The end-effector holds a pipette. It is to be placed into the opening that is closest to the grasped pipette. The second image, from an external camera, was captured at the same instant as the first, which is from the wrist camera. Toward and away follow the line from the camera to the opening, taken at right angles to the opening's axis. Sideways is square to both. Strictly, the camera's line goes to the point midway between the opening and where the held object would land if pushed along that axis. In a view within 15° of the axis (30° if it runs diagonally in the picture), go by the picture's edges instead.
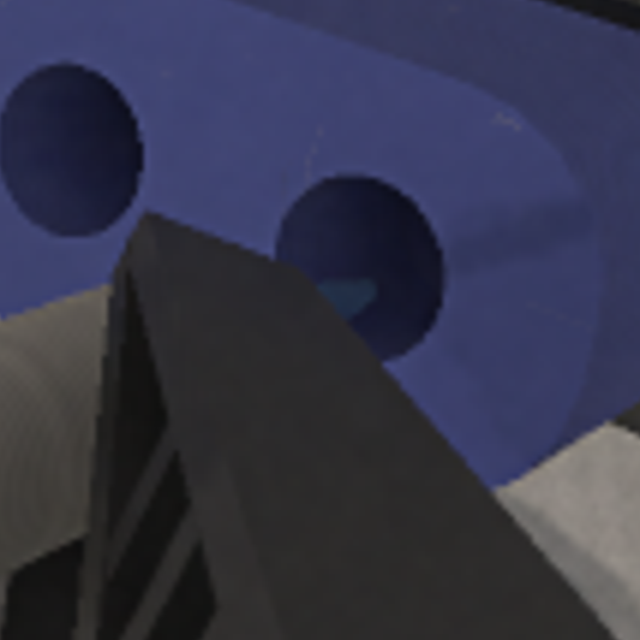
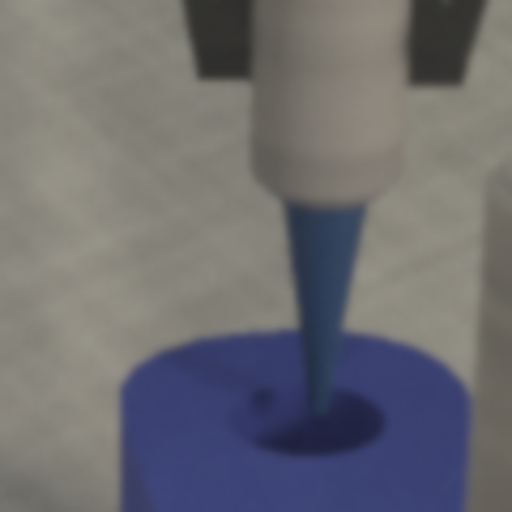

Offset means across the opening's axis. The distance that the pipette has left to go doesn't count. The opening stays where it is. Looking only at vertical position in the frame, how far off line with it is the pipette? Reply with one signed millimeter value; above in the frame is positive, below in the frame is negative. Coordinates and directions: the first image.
-1 mm

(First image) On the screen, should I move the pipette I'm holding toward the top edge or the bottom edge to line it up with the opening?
top
